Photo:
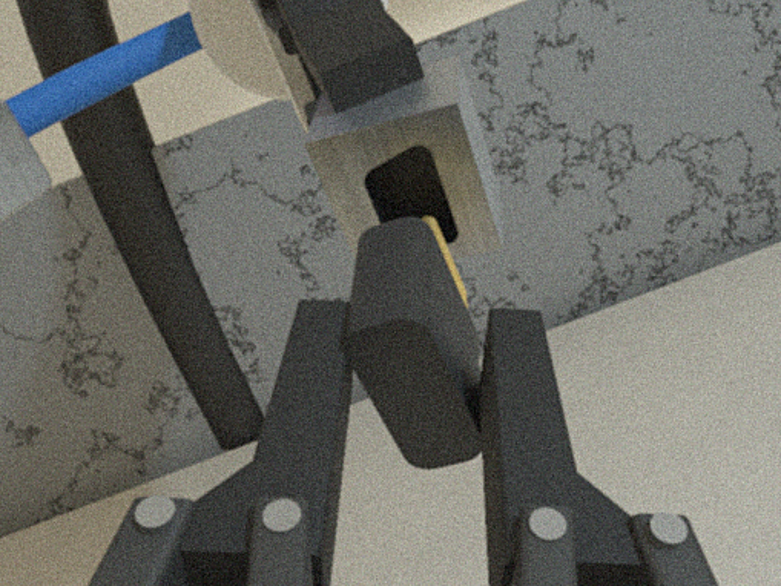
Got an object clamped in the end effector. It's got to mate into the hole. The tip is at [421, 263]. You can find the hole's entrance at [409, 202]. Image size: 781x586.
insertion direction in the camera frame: [0.02, -0.59, 0.81]
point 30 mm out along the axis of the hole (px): [398, 293]
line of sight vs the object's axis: 37 degrees
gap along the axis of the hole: 9.8 mm
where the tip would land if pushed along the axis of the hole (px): [424, 235]
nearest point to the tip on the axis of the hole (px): [406, 229]
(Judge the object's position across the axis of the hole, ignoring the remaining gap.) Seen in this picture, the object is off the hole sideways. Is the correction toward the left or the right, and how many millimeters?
Toward the left, 3.6 mm
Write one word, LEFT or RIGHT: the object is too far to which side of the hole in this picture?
RIGHT
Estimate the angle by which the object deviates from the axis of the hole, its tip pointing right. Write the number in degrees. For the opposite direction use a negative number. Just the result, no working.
-2
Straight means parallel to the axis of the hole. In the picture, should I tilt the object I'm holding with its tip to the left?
No
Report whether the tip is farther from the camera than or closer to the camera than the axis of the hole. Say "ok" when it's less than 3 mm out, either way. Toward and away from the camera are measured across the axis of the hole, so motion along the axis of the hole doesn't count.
farther
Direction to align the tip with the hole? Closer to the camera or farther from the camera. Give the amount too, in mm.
closer, 7.5 mm
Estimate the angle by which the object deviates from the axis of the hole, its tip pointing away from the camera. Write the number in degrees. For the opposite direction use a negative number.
-1
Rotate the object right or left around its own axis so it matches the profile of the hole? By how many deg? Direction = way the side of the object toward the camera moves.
right, 3 degrees
